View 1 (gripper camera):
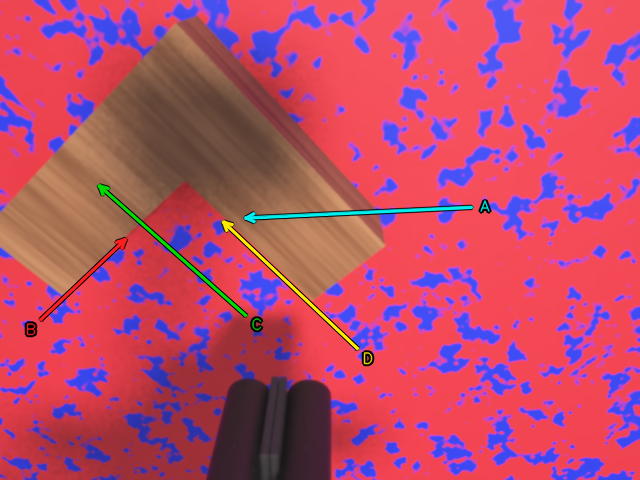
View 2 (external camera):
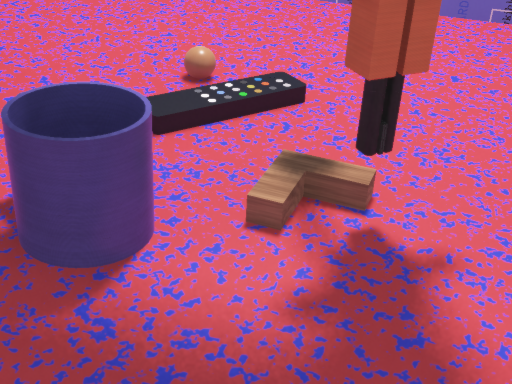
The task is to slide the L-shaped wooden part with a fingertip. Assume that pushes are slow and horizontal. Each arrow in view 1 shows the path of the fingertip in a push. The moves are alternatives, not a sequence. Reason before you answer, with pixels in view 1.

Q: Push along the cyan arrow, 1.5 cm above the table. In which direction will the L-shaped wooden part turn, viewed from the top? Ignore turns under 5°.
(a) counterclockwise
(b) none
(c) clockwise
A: Center of mass: (190, 175)
Path: (471, 207) to (246, 218)
Looking along the push, its line passes 1.1 cm left of the center of mass.
Pushing on the left turns it clockwise.
Answer: c

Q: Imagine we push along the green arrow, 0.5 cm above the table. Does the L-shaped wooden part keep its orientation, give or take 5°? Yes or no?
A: Center of mass: (190, 175)
Path: (245, 315) to (99, 186)
Looking along the push, its line passes 2.3 cm left of the center of mass.
Pushing on the left turns it clockwise.
Answer: No
